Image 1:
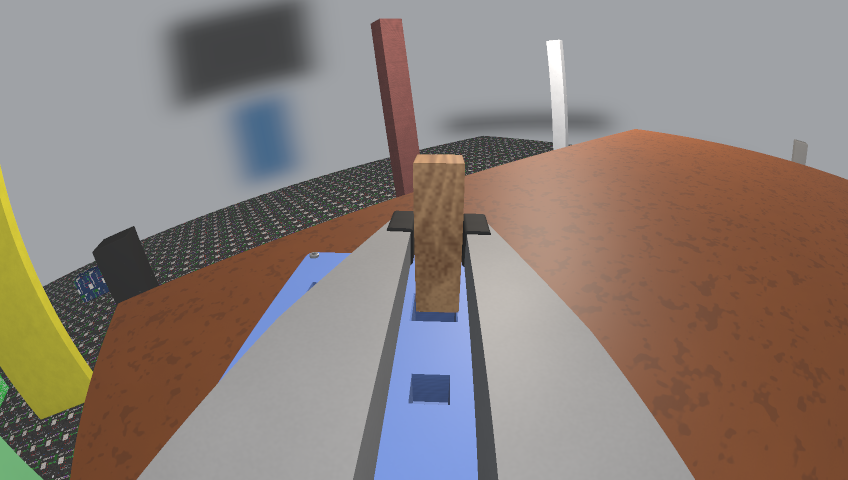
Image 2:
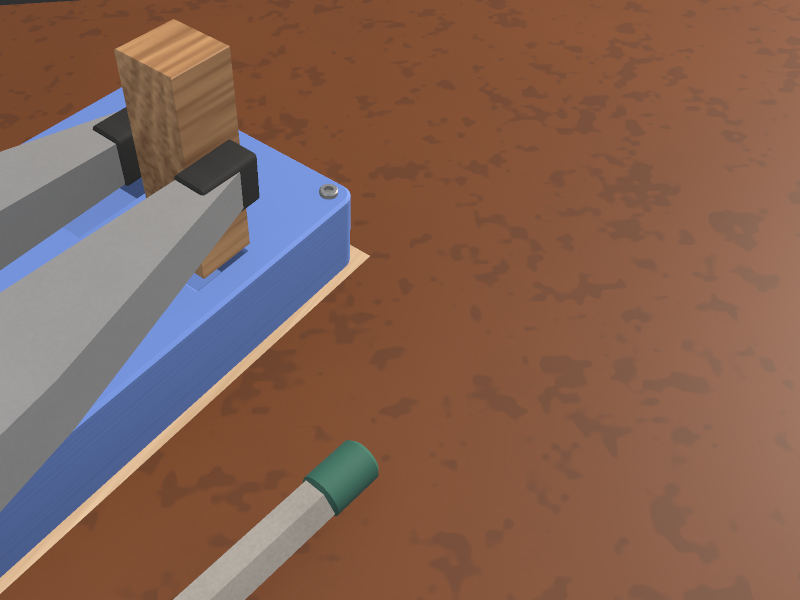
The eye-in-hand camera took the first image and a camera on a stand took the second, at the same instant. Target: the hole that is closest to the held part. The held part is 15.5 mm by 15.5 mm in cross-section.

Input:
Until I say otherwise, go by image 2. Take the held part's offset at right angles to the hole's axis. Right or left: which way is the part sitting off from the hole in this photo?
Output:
right
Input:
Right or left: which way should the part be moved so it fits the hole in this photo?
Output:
left
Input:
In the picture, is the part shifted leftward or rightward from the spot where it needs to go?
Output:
It's shifted rightward.
